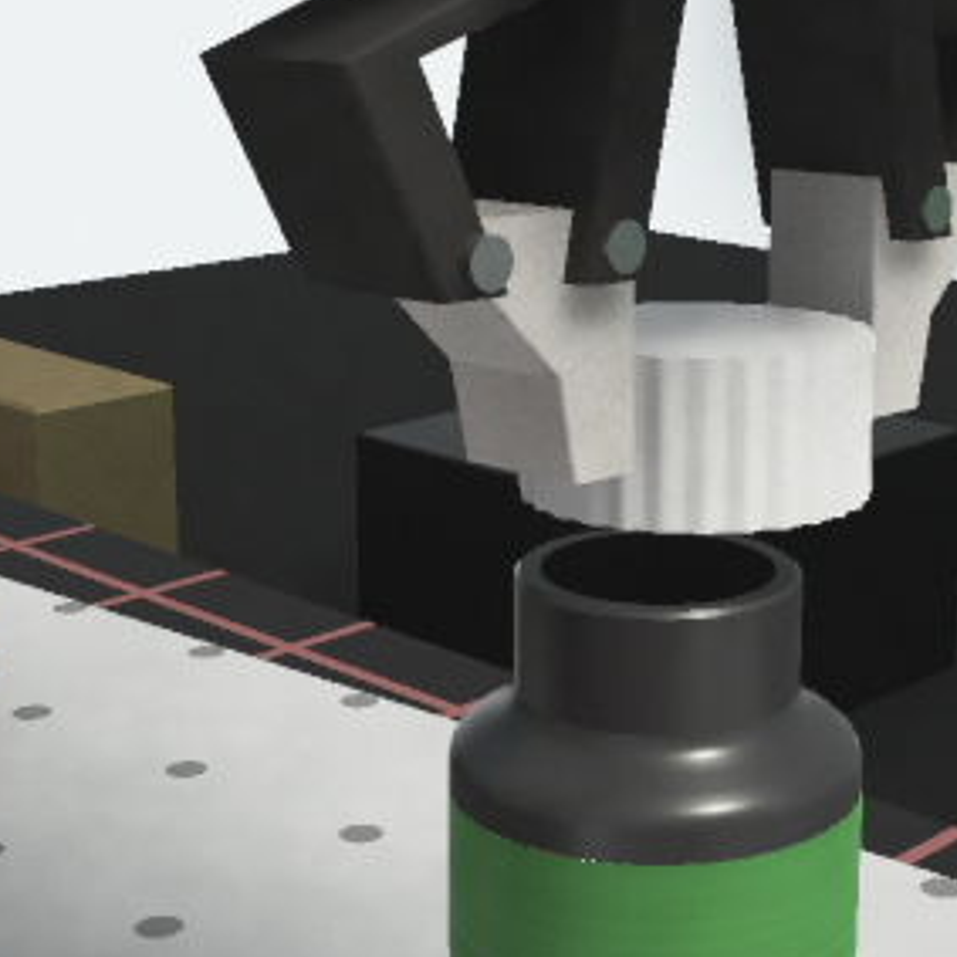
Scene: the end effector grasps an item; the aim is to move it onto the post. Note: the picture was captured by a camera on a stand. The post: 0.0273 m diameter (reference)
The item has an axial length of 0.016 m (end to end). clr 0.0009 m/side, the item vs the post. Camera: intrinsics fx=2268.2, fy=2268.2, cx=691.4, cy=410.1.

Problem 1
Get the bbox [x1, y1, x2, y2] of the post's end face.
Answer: [519, 526, 796, 611]
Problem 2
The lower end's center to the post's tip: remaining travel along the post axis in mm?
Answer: 6.8 mm
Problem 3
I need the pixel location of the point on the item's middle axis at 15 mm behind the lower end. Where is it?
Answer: [696, 334]
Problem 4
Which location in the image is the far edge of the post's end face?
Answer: [660, 526]
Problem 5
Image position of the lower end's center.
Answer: [695, 490]
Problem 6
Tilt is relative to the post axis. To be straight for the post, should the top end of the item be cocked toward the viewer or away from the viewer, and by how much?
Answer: Toward the viewer, 3°
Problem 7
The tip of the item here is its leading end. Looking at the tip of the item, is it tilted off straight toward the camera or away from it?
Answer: Toward
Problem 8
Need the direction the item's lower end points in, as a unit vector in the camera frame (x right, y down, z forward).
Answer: [-0.01, 0.98, 0.19]
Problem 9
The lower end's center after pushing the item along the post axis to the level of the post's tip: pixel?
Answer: [693, 559]
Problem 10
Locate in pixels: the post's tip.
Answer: [658, 566]
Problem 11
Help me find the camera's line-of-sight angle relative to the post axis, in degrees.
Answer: 72 degrees
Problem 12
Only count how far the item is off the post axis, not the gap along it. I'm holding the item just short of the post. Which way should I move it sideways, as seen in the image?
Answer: Left.
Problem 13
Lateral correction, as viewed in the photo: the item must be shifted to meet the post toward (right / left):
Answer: Left
